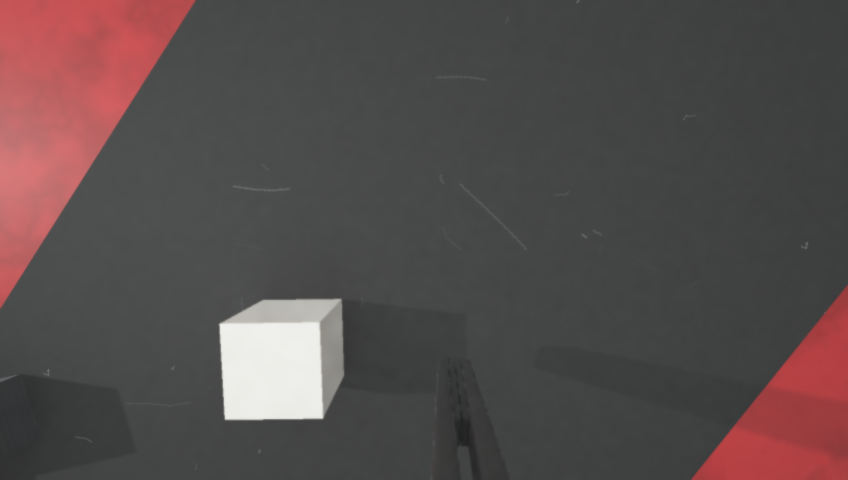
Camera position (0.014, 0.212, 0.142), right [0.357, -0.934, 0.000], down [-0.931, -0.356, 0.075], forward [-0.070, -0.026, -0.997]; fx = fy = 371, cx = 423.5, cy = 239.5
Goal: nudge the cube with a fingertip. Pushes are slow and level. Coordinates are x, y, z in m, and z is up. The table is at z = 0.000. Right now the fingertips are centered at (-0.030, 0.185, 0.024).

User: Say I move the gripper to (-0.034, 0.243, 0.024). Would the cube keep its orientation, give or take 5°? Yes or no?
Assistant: No
